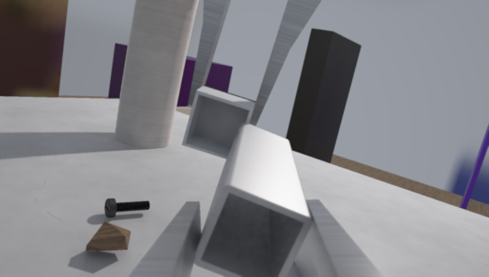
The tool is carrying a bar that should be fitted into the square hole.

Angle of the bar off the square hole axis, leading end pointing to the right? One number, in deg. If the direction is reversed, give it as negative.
-1
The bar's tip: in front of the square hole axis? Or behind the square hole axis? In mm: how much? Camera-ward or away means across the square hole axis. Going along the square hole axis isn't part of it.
Behind, 6.7 mm
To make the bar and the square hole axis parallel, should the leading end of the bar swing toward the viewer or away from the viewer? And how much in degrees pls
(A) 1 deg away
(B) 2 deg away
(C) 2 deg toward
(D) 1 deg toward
C
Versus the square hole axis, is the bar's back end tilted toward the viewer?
Yes
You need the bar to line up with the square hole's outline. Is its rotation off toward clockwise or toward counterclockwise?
It's off toward clockwise.
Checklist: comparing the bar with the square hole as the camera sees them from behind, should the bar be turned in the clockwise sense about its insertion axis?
No
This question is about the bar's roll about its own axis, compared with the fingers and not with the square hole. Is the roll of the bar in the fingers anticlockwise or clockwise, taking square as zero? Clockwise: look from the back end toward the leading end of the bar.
Clockwise
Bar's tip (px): [256, 154]
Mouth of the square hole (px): [216, 127]
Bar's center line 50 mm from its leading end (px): [254, 185]
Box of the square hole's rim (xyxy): [185, 94, 249, 158]
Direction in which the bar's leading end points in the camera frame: [0.05, -0.22, 0.97]
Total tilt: 2 deg
